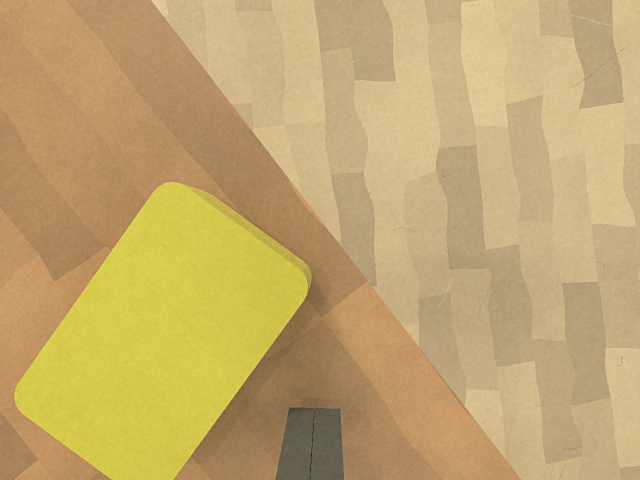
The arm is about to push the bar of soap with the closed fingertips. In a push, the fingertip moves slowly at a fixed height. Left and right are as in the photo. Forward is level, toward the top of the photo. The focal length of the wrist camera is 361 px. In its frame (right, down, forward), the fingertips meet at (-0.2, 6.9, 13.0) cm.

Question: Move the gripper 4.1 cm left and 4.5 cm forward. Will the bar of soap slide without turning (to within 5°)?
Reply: No

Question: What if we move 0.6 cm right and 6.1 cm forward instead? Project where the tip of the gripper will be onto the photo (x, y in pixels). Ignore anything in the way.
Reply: (331, 262)
